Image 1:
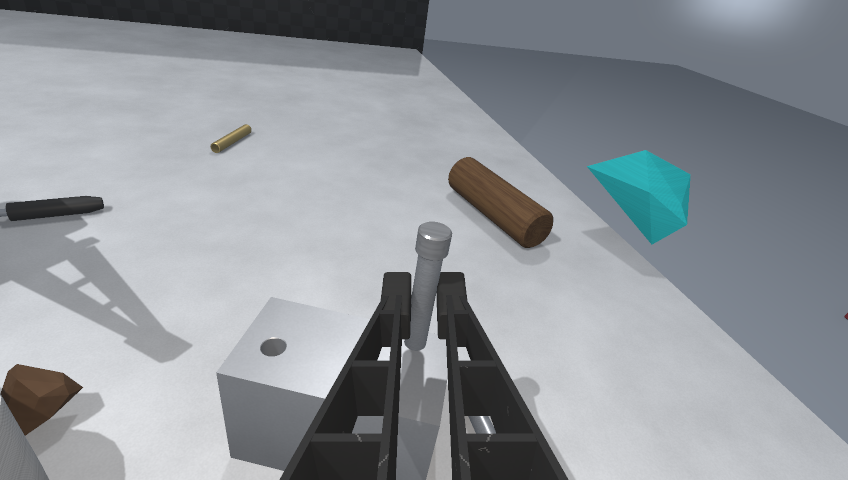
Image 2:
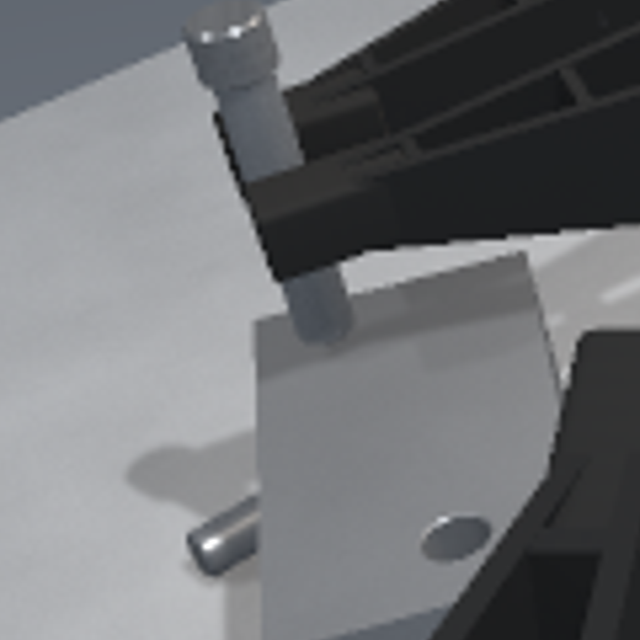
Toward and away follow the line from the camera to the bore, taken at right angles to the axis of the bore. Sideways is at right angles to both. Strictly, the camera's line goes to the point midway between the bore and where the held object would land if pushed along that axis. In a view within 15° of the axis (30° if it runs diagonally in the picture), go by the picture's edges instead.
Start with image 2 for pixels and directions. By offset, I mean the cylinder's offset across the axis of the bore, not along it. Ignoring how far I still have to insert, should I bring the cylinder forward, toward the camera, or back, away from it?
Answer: I should bring it forward.

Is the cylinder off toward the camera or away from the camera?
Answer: away from the camera

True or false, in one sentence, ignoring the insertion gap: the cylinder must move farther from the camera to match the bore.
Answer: False, it must not move farther from the camera.

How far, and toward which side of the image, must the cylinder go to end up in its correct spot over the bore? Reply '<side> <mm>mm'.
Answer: right 6.2mm

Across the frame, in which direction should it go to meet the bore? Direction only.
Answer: right
